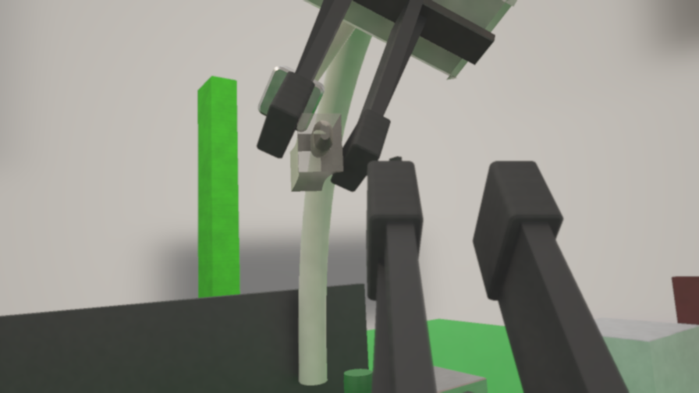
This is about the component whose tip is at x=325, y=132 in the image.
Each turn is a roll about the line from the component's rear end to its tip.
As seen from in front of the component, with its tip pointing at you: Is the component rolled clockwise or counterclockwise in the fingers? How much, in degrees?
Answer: 26° counterclockwise
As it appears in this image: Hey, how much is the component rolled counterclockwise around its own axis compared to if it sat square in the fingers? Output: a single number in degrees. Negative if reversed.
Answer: 26
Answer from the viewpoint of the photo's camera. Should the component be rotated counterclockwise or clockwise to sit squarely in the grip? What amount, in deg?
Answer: 26° clockwise
